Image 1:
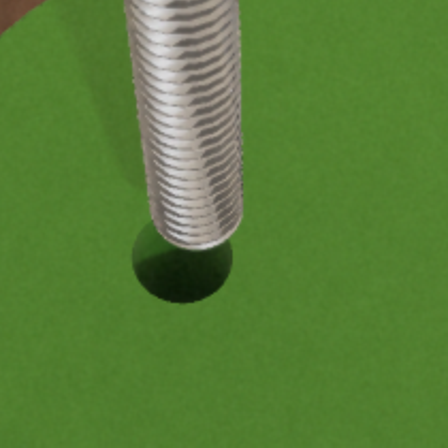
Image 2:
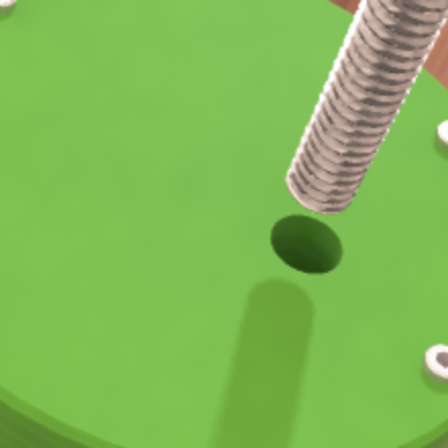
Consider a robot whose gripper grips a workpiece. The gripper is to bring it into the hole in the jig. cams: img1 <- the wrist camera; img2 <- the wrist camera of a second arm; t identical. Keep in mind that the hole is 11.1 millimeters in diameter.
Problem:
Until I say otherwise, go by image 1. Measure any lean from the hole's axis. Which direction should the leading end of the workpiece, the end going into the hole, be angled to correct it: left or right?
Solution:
left
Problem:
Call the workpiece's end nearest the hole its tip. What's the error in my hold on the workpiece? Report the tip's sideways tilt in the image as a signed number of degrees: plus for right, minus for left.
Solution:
3°
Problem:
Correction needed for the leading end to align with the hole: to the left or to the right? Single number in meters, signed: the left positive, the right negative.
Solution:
0.002
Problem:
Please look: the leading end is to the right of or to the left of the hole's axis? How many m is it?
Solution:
right, 0.002 m
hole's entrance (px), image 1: (182, 256)
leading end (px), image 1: (197, 209)
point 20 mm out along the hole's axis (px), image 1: (182, 155)
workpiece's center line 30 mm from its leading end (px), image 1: (184, 32)
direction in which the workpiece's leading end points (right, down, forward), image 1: [0.04, 0.70, 0.71]
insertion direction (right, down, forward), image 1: [-0.01, 0.70, 0.71]
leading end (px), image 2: (318, 189)
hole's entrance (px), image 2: (306, 244)
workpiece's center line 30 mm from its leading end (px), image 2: (405, 7)
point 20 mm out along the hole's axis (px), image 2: (351, 138)
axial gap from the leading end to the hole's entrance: 0.010 m
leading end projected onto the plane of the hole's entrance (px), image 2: (298, 238)
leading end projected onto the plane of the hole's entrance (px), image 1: (195, 256)
